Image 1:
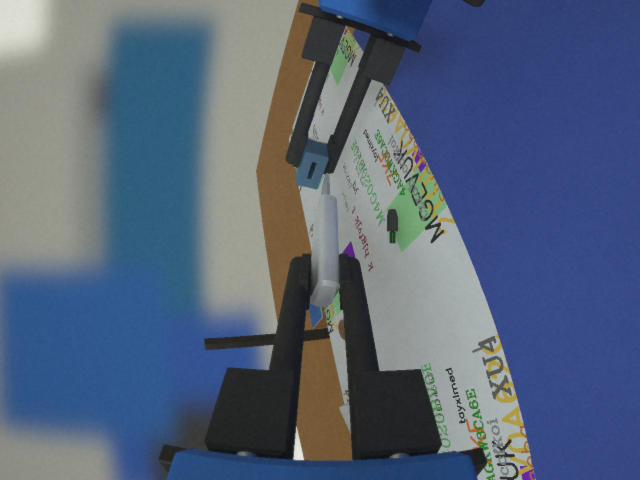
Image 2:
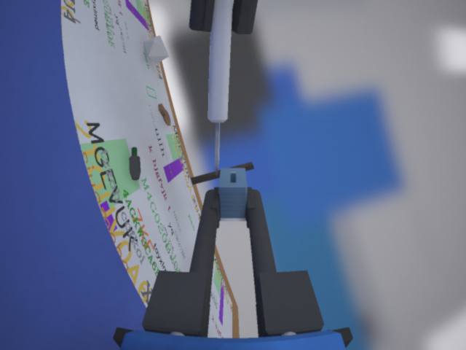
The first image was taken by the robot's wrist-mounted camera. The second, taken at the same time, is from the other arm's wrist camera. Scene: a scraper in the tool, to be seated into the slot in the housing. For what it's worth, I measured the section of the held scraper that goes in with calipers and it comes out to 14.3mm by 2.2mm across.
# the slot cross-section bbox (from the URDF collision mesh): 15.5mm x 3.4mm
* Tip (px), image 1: (325, 176)
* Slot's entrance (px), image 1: (311, 171)
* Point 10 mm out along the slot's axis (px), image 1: (311, 178)
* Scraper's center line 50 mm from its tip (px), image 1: (325, 215)
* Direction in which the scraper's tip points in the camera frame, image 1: [0.02, -0.67, 0.75]
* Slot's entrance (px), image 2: (233, 176)
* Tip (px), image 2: (216, 174)
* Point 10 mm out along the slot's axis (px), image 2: (233, 163)
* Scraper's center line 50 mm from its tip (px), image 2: (218, 102)
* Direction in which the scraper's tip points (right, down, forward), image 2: [-0.05, 0.90, 0.43]
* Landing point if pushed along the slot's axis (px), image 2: (216, 176)
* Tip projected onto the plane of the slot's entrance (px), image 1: (325, 175)
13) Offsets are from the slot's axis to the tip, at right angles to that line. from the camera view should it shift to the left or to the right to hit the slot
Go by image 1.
to the left
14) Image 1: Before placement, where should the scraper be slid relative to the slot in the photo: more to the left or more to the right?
It should be slid more to the left.
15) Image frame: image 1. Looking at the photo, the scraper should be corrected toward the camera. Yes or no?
Yes
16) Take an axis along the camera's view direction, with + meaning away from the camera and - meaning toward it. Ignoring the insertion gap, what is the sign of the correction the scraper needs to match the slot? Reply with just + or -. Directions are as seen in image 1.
-
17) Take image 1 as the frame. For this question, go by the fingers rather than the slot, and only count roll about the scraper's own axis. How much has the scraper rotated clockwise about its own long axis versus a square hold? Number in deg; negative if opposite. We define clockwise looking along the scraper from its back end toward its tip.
17
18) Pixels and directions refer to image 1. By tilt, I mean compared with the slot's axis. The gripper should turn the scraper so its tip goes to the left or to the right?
So the tip goes to the left.
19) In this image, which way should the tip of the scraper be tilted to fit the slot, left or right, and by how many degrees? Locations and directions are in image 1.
Left, 3 degrees
